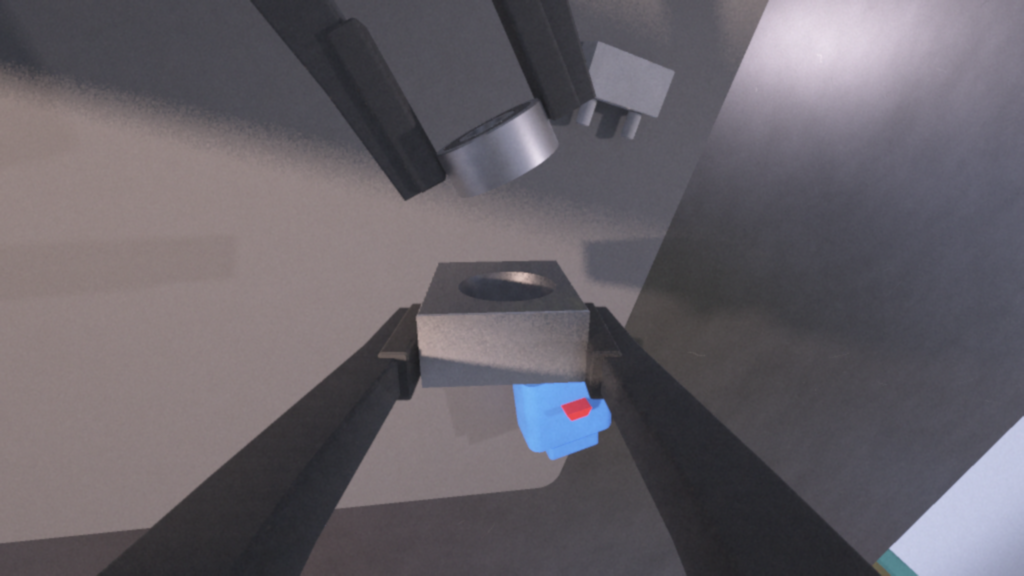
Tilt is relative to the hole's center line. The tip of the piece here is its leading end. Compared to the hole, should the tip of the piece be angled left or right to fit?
Left.
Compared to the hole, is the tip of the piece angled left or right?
Right.
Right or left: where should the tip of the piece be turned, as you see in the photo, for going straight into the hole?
left
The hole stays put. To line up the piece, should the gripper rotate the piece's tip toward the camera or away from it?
Rotate the tip 9.8° toward the camera.
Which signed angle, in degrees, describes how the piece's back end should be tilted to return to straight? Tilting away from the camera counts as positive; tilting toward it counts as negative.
+9.8°
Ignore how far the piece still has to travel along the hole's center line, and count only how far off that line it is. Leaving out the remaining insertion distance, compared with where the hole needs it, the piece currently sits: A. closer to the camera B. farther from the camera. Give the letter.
A
